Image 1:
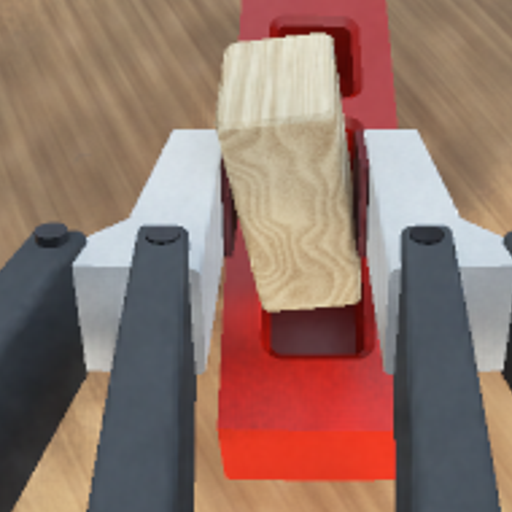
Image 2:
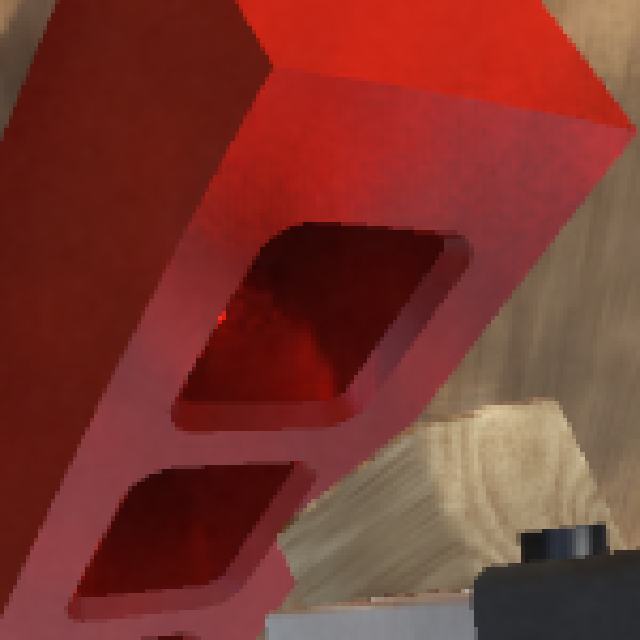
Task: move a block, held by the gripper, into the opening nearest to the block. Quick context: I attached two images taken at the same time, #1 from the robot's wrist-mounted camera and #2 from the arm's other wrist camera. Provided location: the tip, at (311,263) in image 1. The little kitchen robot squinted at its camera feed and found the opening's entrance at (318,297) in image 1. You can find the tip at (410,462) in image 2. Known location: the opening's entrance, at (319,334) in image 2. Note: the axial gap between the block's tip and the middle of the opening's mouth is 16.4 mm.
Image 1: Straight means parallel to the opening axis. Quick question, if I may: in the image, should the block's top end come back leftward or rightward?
It should come back 11° rightward.
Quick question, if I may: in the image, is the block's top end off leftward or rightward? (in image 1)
It is off 11° leftward.
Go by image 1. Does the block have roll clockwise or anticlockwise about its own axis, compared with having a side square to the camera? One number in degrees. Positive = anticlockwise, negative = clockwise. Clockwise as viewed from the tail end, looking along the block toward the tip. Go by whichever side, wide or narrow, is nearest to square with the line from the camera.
-8
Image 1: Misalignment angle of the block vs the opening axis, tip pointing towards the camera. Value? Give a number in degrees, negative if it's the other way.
13
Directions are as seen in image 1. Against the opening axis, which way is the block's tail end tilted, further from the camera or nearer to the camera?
Further
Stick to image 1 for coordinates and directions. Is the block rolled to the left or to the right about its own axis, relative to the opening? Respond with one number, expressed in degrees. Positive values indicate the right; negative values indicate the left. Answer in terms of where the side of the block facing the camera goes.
0
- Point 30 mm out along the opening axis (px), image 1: (326,222)
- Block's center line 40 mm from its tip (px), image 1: (280,97)
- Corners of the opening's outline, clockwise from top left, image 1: (272,245), (362,247), (366,351), (270,350)
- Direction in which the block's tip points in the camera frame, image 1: [0.14, 0.81, 0.58]
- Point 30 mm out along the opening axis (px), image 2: (449,596)
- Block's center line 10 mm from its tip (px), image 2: (456,563)
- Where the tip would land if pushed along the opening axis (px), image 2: (342,328)
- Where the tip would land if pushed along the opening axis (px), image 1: (308,301)
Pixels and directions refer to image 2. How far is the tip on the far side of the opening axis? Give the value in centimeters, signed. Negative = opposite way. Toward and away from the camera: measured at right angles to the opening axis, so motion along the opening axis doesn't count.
0.1
